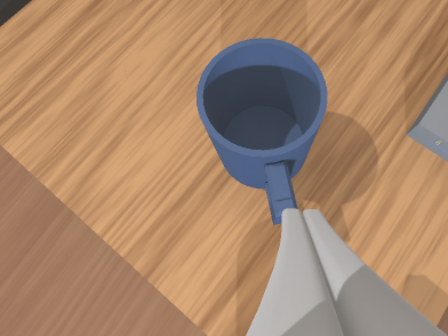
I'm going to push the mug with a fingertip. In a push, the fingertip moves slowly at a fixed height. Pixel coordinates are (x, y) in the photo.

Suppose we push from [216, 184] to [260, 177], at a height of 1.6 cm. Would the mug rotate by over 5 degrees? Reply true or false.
true

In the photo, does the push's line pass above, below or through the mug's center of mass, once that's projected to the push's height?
Below it

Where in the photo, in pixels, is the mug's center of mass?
[264, 136]

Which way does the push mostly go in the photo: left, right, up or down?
right
